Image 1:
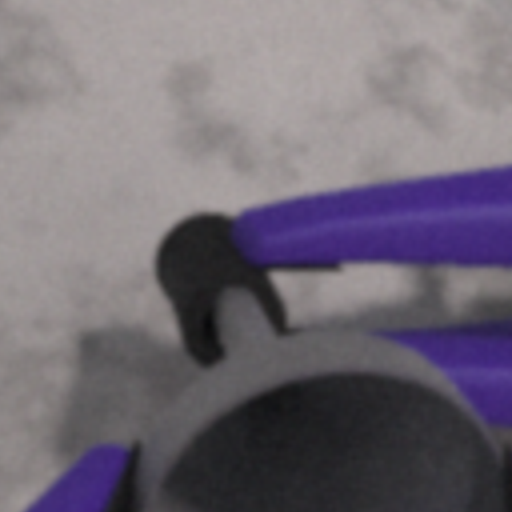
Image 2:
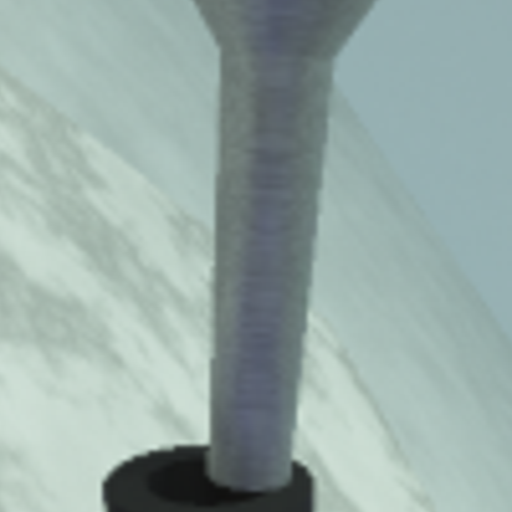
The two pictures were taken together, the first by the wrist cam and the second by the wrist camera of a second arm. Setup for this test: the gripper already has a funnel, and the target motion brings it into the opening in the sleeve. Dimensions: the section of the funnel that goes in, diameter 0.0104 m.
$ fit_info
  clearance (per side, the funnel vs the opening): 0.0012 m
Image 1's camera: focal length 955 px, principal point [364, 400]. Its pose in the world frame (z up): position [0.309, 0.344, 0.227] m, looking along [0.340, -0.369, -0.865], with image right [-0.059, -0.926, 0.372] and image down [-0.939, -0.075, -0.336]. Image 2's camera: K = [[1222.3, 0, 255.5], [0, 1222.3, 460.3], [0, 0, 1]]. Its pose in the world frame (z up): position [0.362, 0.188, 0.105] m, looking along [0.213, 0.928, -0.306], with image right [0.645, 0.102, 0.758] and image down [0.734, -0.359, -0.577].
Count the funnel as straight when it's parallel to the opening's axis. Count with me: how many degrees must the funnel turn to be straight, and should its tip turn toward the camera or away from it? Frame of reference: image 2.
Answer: 2 degrees, away from the camera.
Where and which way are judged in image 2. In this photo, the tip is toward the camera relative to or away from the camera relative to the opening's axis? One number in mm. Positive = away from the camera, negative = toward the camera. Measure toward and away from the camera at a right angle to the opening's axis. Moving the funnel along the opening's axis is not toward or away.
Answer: 0.3
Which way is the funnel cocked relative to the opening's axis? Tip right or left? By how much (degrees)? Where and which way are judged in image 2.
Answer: Left, 4°
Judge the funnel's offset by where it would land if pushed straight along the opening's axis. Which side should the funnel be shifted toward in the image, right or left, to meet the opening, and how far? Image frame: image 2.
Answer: Left, 4.0 mm
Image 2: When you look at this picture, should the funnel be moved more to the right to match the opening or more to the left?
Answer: left
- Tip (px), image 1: [235, 308]
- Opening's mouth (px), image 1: [235, 326]
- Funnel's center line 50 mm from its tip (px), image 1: [287, 430]
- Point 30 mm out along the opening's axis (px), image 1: [266, 404]
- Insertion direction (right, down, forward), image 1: [-0.29, -0.50, 0.82]
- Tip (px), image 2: [249, 475]
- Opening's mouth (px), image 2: [209, 480]
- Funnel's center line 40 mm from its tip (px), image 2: [277, 56]
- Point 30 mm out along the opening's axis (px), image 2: [204, 176]
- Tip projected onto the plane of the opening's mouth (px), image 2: [249, 479]
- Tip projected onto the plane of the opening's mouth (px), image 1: [234, 307]
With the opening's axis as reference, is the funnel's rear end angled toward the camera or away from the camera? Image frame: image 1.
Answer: Toward
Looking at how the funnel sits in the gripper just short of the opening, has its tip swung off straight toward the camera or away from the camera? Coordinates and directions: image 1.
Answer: Its tip has swung 4° away from the camera.
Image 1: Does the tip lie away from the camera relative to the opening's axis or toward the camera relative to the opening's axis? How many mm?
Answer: Toward, 3.8 mm
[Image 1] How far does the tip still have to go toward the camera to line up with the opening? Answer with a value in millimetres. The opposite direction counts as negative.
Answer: -3.8
